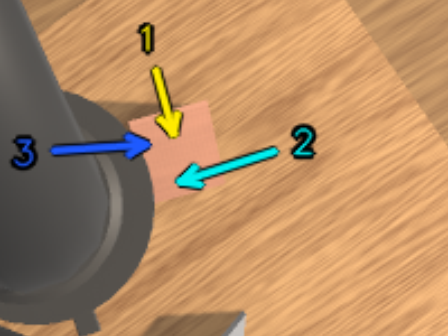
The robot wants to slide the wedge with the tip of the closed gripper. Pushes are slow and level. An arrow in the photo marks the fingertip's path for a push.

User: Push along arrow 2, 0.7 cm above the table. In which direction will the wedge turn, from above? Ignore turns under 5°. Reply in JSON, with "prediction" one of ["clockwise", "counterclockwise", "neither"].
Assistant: {"prediction": "clockwise"}
